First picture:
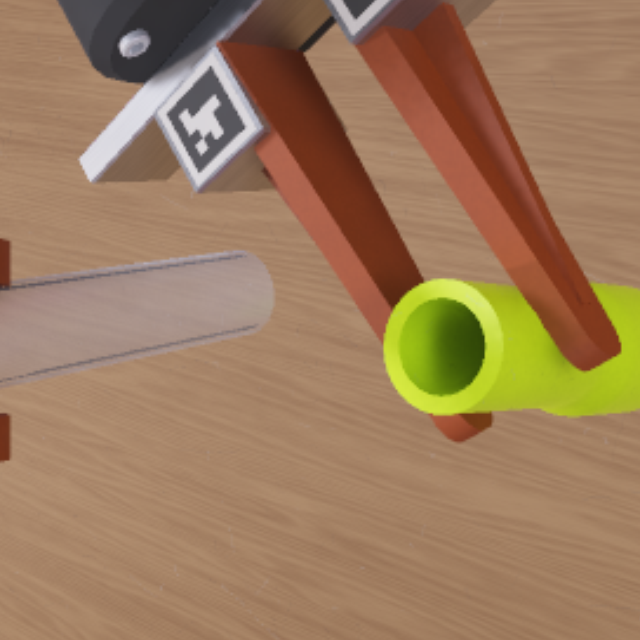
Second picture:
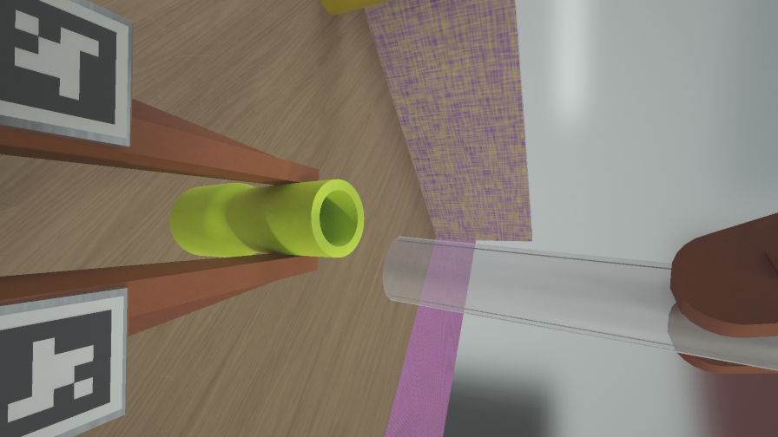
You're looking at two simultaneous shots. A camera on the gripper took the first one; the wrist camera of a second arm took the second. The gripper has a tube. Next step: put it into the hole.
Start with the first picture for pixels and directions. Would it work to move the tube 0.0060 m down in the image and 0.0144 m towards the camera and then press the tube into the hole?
Not yet. Tilt the tube's back end 9° up in the image, pivoting on its tip. Then make that move, and push it straight in.

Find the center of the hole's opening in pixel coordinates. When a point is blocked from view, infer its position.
(440, 346)

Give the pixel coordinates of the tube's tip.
(241, 292)

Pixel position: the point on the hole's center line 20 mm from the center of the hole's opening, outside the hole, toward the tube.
(351, 345)

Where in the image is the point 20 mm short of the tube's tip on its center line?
(125, 313)

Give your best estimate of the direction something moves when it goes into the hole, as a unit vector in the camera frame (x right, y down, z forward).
[0.71, 0.00, 0.70]

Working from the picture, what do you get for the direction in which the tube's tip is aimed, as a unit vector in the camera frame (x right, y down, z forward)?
[0.71, -0.16, 0.69]

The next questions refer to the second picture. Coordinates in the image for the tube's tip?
(397, 268)

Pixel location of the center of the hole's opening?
(339, 218)

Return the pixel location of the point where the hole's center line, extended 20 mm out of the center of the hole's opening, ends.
(414, 216)

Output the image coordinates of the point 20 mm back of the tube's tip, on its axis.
(522, 285)

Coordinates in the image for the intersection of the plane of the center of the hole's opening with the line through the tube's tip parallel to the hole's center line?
(297, 261)

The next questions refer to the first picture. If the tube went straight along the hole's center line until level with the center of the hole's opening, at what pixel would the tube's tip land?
(354, 300)

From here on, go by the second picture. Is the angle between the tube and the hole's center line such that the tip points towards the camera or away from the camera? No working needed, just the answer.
Towards

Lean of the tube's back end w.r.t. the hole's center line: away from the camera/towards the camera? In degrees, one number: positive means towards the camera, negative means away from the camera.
-8
